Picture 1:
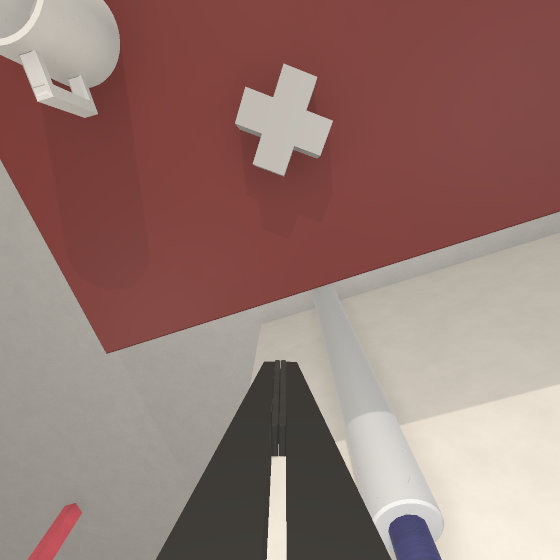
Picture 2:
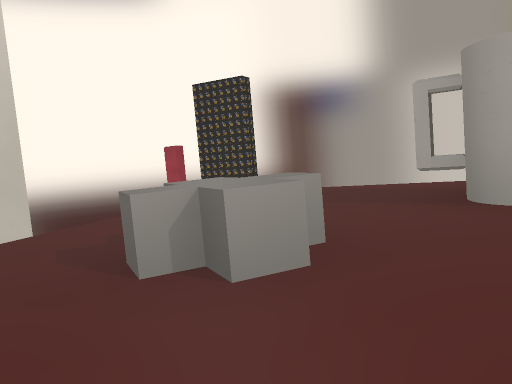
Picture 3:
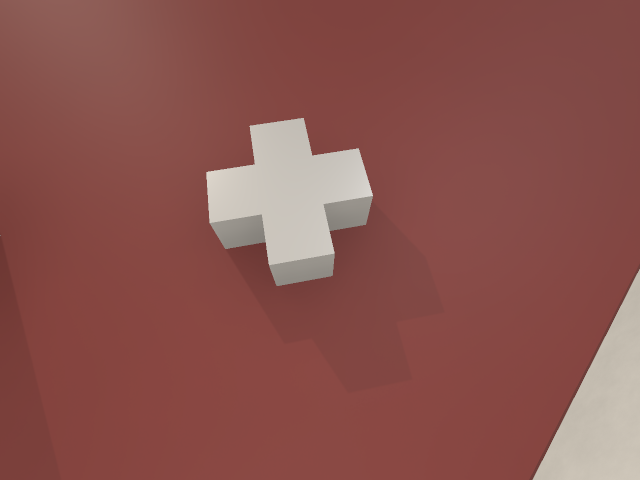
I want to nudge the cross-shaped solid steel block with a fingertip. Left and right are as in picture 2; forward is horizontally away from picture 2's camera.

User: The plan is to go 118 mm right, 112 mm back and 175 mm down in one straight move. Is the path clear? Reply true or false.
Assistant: false
